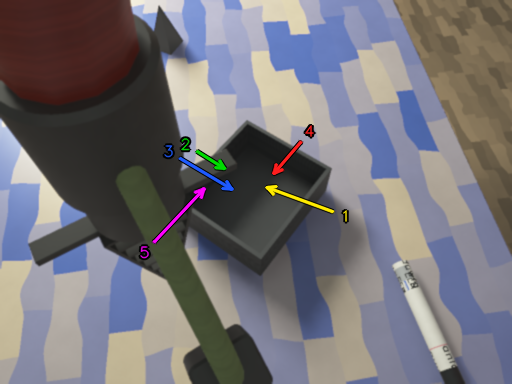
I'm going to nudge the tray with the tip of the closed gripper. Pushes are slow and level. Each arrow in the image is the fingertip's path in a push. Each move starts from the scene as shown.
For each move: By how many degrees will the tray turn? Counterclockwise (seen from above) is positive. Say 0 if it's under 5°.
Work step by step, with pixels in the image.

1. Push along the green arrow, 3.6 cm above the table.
Center of mass: [253, 196]
Path: [197, 151] to [224, 168]
The line of the push goes through the center of mass.
That leaves almost no lever to turn it.
Answer: 0

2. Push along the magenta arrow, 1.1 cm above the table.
Center of mass: [253, 196]
Path: [154, 241] to [203, 189]
Looking along the push, its line passes 5.0 cm left of the center of mass.
Pushing on the left turns it clockwise.
Answer: -24
